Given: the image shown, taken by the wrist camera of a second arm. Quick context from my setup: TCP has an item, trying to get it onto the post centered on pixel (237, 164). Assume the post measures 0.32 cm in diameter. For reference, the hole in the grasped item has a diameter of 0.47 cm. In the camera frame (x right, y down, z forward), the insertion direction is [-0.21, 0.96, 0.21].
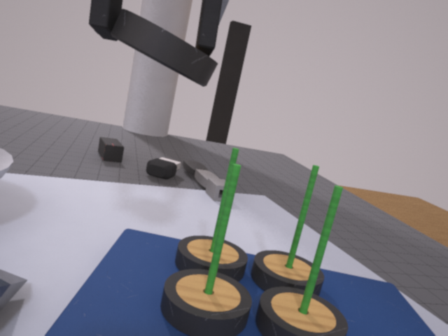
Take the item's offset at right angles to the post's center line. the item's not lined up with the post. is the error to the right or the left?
to the left

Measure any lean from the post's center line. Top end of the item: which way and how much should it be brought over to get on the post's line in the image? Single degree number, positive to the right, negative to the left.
-17°

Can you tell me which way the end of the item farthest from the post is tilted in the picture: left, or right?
Right
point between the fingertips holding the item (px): (155, 43)
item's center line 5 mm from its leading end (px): (165, 49)
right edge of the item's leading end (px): (205, 87)
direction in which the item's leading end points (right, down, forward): [-0.48, 0.86, 0.17]
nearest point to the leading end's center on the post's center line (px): (255, 83)
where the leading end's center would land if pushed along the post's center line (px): (144, 147)
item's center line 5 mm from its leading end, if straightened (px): (161, 47)
